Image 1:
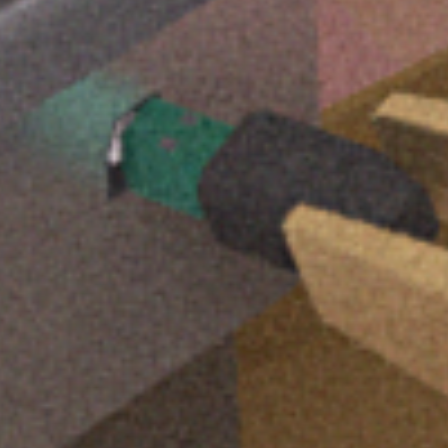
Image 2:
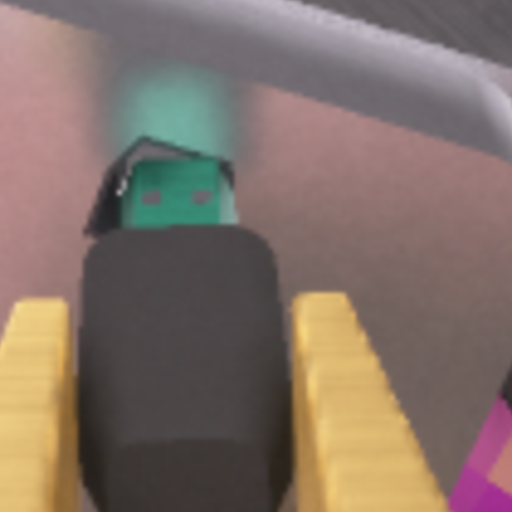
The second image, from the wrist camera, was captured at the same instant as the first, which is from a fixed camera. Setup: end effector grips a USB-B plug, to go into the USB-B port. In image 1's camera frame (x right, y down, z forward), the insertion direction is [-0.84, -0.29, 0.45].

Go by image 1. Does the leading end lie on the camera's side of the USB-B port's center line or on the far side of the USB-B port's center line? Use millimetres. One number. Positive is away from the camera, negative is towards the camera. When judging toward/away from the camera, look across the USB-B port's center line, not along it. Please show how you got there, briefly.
Image 1: leading end at (143, 139), USB-B port at (138, 143)
Image 2: leading end at (176, 203), USB-B port at (166, 201)
Let g be the gap along the axis, d the offset away from image 1's camera, and s the offset downward in image 1
s ≈ -0.6 mm
In image 1 it looks 0.4 mm out along the axis: 0.82 g + 0.58 d = 0.4
In image 2 it looks 0.7 mm across the axis (right is positive): 0.53 d - 0.85 s = 0.7
Solving: g = 0.2 mm, d = 0.4 mm
Answer: +0.4

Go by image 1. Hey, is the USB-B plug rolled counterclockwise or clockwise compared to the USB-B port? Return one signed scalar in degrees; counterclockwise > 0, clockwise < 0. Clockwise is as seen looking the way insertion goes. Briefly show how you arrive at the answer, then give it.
Across its leading end, its midline runs from (119, 167) to (167, 111)
Matched to the USB-B port, that would run from (117, 156) to (170, 122)
So it's rolled about 21° counterclockwise
Answer: +21

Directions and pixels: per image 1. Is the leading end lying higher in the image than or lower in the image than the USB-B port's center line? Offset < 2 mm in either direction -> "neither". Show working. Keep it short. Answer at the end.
Leading end at (143, 139), USB-B port at (138, 143)
Gap along the axis ≈ 0.1 mm
Pushed straight in, it lands at (142, 138)
Its miss has a component of 5.9 px up in the image
Scale that way ≈ 10.2 px/mm
Offset = 5.9 / 10.2 = 0.6 mm
Answer: neither
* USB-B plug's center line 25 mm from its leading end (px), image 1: (344, 214)
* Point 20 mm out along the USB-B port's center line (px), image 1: (297, 203)
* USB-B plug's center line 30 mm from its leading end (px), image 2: (186, 470)
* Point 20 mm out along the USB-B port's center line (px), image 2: (171, 365)
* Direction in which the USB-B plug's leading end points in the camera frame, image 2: [0.04, -0.33, 0.94]
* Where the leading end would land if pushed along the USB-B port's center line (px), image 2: (176, 202)
